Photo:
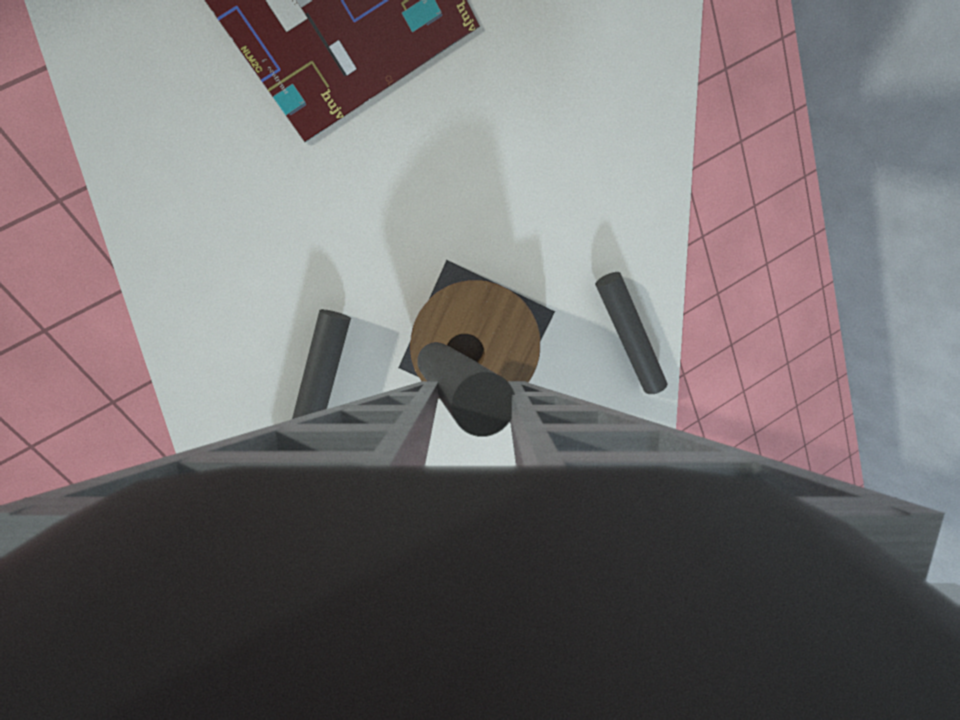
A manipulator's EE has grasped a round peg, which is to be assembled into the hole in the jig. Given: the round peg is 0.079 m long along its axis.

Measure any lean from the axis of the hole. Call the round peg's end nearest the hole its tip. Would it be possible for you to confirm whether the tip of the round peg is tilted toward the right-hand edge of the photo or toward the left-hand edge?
It is tilted toward the left-hand edge.

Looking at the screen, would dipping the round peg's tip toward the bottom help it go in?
No

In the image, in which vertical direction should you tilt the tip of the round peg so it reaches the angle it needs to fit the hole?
Up

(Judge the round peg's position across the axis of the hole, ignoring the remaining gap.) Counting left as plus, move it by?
-10 mm

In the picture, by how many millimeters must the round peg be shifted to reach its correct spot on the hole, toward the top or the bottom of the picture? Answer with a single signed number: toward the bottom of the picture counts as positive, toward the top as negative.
+1 mm

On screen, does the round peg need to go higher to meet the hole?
No

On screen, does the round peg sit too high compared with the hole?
Yes
